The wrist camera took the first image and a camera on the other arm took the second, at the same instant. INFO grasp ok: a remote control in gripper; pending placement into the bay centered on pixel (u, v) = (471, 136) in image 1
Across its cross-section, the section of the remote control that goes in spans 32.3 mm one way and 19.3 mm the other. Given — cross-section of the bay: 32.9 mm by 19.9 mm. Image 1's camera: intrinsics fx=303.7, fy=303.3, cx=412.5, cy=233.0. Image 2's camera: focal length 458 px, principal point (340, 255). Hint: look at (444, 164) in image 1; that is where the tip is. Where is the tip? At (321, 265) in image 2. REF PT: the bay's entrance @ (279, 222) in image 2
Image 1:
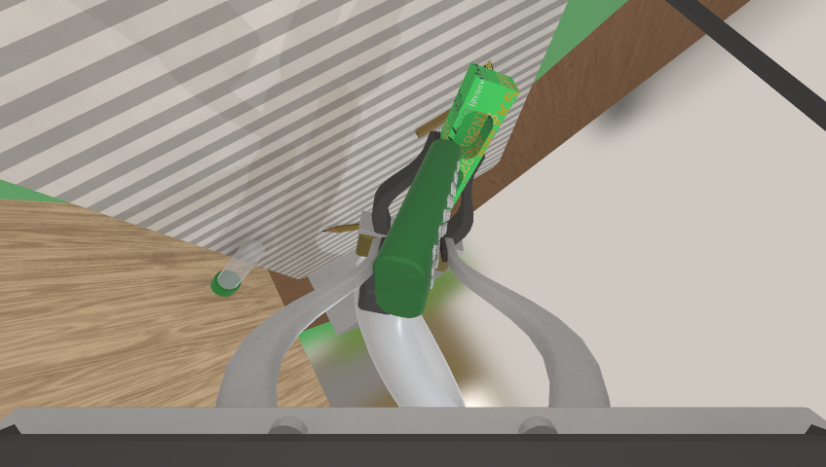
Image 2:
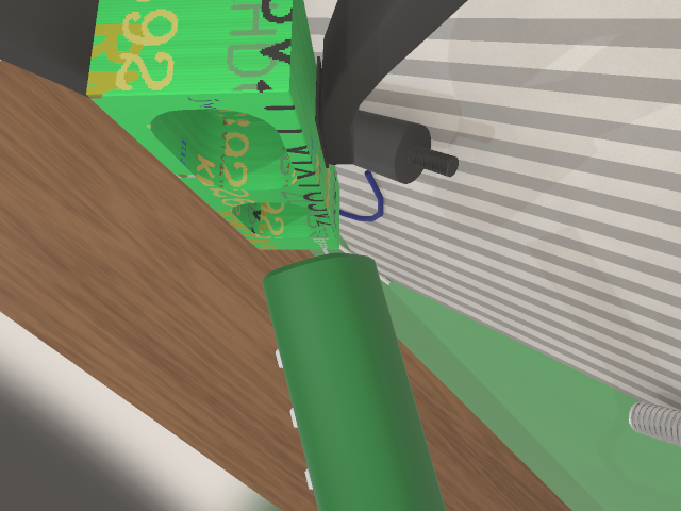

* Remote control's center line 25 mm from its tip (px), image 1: (436, 184)
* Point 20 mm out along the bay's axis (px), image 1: (475, 155)
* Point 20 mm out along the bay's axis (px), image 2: (276, 298)
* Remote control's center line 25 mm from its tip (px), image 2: (351, 377)
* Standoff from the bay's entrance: 14.3 mm
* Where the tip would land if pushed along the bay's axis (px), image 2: (322, 204)
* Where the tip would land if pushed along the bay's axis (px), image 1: (442, 151)
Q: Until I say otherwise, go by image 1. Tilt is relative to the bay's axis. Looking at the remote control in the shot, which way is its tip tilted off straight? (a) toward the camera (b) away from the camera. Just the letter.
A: b
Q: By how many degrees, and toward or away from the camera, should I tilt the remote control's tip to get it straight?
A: 12 degrees, toward the camera.
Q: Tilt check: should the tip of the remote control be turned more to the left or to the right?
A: left
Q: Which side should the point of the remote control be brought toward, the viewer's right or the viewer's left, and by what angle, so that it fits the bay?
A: The viewer's left, 11°
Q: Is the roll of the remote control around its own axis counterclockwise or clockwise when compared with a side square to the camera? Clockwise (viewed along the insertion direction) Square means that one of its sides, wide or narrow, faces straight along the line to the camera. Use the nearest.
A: Counterclockwise
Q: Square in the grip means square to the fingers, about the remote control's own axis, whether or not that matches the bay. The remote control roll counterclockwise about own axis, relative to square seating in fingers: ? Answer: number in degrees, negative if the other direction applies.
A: -1
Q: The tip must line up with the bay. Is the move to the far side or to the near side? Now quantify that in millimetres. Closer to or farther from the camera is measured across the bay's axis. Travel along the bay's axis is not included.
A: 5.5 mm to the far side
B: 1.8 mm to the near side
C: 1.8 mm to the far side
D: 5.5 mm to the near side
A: D
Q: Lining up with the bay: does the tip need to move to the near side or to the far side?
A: Near side
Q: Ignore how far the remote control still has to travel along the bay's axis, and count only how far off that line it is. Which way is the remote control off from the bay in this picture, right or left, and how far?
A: Left, 19.1 mm
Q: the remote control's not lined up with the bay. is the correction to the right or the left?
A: to the right
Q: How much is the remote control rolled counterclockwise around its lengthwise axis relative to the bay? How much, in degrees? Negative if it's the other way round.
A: +18
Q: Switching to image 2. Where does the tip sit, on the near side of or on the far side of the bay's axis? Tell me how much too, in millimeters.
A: 16.9 mm to the near side
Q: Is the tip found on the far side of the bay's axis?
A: No
